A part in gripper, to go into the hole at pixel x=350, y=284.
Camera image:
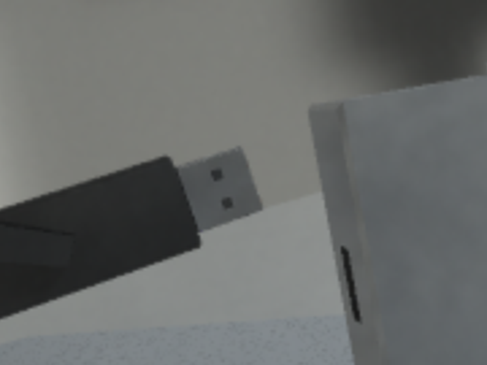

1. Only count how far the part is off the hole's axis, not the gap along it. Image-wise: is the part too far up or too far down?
Too far up
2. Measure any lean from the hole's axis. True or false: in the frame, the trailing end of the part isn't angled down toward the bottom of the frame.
False
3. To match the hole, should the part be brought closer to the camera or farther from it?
Closer
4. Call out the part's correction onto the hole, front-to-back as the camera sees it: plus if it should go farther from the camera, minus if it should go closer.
-18.0 mm
